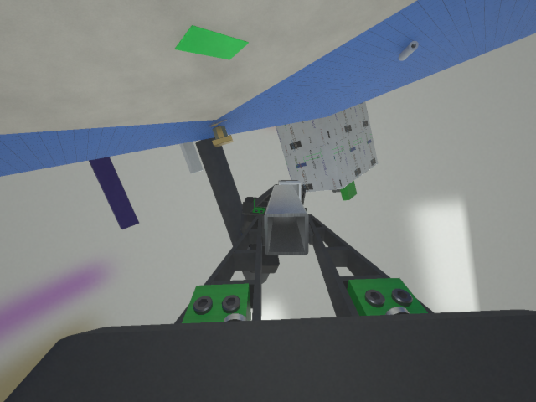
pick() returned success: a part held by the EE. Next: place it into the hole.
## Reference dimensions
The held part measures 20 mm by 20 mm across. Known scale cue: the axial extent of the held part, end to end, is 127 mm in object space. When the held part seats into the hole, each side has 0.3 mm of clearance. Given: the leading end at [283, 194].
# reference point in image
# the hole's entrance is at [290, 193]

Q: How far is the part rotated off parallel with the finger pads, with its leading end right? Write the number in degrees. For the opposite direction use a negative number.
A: 4
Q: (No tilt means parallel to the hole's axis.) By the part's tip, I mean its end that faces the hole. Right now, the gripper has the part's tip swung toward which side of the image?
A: Right
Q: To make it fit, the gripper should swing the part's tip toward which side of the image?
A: Left
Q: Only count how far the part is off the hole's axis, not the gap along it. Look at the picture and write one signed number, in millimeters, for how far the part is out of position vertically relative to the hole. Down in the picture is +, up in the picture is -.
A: -2.4 mm
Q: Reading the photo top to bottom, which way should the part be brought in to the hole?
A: Toward the bottom
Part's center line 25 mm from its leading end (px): [283, 198]
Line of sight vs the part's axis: 8 degrees
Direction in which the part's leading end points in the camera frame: [0.05, -0.15, 0.99]
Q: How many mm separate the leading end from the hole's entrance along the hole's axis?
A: Unclear from nearly end-on: about 24 to 49 mm. A look from the side would help.
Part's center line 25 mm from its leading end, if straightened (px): [284, 198]
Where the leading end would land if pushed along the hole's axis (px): [282, 191]
